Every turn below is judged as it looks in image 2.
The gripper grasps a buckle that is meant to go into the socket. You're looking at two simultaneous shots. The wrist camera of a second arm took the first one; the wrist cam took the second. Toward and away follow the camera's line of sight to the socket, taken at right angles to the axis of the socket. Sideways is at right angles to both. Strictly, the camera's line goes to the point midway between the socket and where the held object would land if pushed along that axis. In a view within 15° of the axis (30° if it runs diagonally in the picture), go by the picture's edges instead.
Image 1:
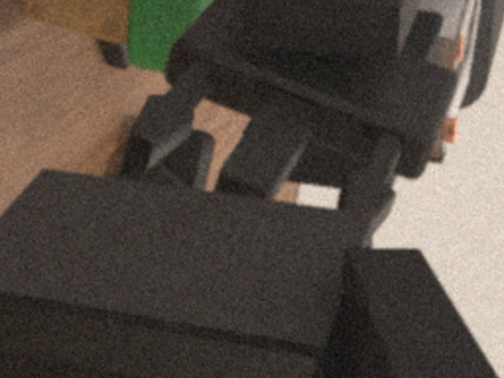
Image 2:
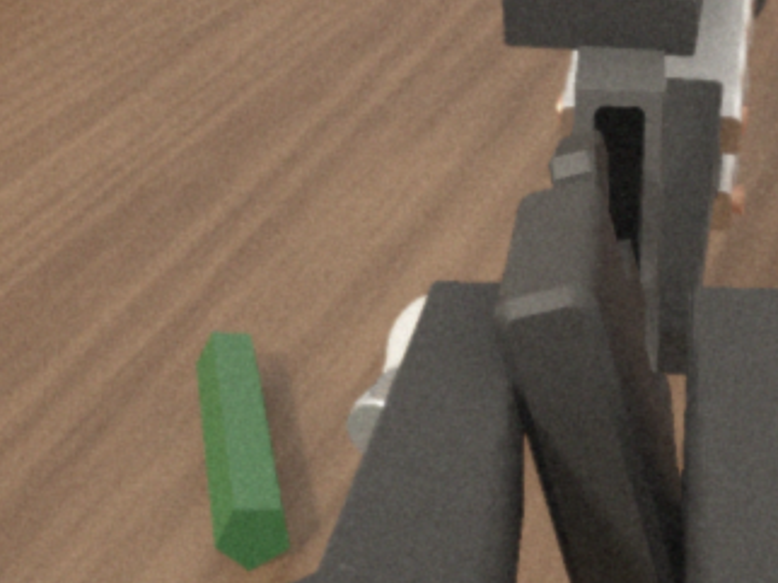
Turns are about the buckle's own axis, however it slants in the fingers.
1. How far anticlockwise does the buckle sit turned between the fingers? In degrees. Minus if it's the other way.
16

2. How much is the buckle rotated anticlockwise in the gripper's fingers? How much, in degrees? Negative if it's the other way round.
16

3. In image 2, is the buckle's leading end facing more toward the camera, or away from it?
Away
